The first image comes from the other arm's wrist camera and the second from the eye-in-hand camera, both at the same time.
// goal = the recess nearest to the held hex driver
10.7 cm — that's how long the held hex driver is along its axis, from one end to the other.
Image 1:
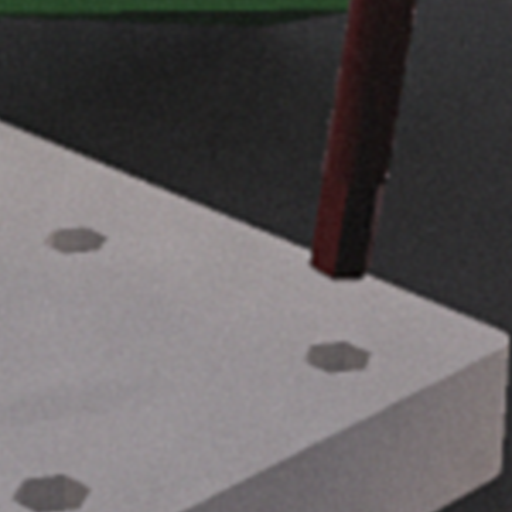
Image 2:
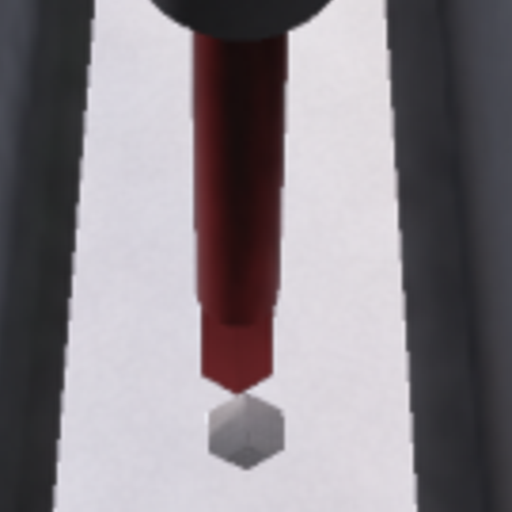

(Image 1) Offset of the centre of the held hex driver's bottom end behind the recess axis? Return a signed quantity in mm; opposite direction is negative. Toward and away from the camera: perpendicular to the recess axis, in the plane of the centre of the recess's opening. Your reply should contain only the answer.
-0.3
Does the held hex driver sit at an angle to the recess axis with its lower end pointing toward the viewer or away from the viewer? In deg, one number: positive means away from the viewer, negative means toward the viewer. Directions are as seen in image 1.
2
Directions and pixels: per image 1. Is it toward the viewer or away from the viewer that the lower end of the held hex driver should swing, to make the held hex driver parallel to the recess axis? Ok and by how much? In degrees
Toward, 2°
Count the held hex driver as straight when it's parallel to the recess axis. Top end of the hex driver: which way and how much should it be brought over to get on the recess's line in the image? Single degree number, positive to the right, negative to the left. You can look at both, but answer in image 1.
-6°
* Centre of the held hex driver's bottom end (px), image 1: (339, 269)
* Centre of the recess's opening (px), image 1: (337, 357)
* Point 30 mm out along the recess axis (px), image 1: (351, 61)
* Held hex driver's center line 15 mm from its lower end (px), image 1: (363, 124)
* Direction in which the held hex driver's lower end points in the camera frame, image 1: [-0.16, 0.95, 0.28]
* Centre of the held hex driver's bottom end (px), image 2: (236, 360)
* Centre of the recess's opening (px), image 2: (245, 430)
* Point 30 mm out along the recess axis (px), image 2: (230, 177)
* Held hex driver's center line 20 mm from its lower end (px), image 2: (238, 210)
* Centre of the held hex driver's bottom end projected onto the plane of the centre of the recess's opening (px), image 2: (241, 431)
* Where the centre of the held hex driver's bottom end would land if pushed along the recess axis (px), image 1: (335, 358)
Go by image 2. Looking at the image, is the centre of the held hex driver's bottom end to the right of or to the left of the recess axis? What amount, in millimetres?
Left, 0.4 mm
